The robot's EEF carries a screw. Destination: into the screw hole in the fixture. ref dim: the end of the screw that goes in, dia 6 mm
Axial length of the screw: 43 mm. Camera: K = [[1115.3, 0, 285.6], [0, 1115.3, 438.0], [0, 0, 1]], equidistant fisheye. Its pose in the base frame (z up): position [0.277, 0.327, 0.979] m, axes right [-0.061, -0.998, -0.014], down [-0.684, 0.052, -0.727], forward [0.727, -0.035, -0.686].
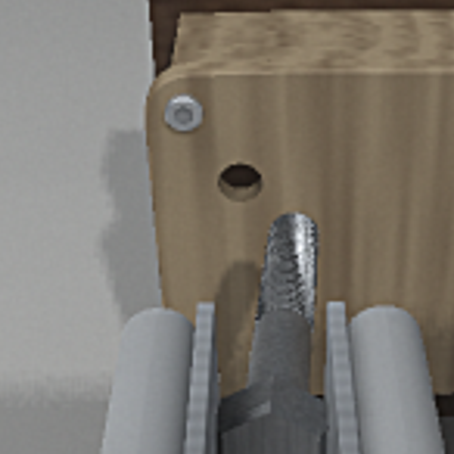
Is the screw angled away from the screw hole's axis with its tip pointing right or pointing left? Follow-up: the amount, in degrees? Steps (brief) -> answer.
Tip at (293, 234)
30 mm back along its center line: (279, 374)
If it were straight, that would be at (300, 405)
The difference has a component of 22.0 px left
At about 10.59 px/mm, that's 22.0 / 10.59 = 2.1 mm
Its tail end leans asin(2.1 / 30) = 4° that way, so its tip points right
Final answer: Right, 4°
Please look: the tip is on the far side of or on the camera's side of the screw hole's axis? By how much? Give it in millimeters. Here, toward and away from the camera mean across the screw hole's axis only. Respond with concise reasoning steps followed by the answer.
Tip at (293, 234), screw hole at (240, 183)
Gap along the axis ≈ 25.9 mm
Pushed straight in, it lands at (289, 131)
Its miss has a component of 51.3 px towards the camera
Scale that way ≈ 6.31 px/mm
Offset = 51.3 / 6.31 = 8.1 mm
Final answer: Camera's side, 8.1 mm
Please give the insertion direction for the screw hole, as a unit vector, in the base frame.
[1.00, -0.04, 0.00]
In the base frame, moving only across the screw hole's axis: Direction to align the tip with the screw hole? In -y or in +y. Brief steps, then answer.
Move right ≈ -6.8 mm, along [-0.04, -1.00, -0.02]
Move away from the camera ≈ 8.1 mm, along [0.00, 0.02, -1.00]
y: -6.8 × -1.0 + 8.1 × 0.02 = 7.0 mm
Final answer: +y
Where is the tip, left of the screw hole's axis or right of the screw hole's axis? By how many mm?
Right, 6.8 mm
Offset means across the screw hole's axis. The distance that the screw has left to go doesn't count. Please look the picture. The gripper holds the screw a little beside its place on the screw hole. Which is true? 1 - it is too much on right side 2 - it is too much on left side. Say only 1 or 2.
1
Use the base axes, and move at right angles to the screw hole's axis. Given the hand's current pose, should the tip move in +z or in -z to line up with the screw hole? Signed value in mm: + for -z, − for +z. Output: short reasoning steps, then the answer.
Move right ≈ -6.8 mm, along [-0.04, -1.00, -0.02]
Move away from the camera ≈ 8.1 mm, along [0.00, 0.02, -1.00]
z: -6.8 × -0.02 + 8.1 × -1.0 = -8.0 mm
Final answer: 8.0
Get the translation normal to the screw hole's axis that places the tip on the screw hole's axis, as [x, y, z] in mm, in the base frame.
[0.3, 6.9, -8.0]
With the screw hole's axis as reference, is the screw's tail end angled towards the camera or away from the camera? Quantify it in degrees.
Towards, 7°
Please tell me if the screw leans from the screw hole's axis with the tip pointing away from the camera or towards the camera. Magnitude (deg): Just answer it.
Away, 7°
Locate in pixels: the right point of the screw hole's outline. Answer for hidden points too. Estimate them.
(262, 182)
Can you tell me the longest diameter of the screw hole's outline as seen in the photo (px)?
45 px
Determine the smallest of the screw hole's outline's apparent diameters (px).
38 px
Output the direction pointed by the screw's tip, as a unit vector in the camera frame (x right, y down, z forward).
[0.05, -0.59, 0.80]
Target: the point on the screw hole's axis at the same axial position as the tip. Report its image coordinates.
(236, 290)
